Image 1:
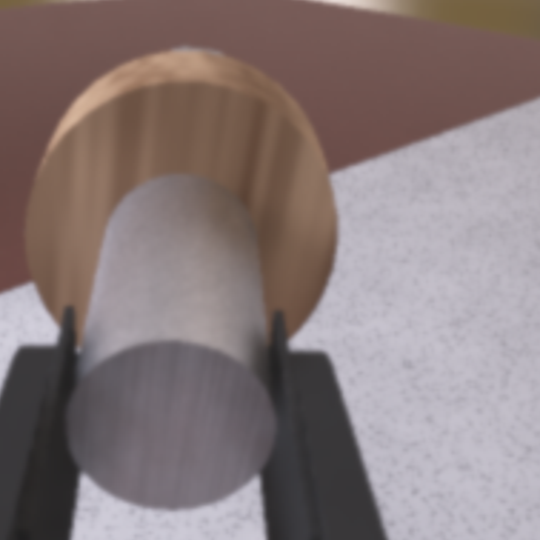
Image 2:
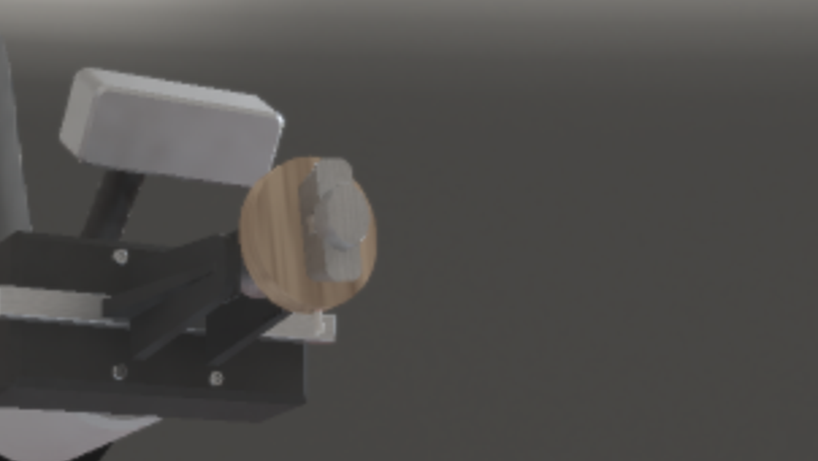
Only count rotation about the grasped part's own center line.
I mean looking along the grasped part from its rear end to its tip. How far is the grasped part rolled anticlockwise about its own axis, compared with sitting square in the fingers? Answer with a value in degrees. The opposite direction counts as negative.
-5

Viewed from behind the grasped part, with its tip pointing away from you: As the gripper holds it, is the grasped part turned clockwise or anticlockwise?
Clockwise

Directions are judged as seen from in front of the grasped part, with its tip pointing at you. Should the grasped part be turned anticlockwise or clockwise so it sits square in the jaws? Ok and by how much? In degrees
Clockwise, 5°
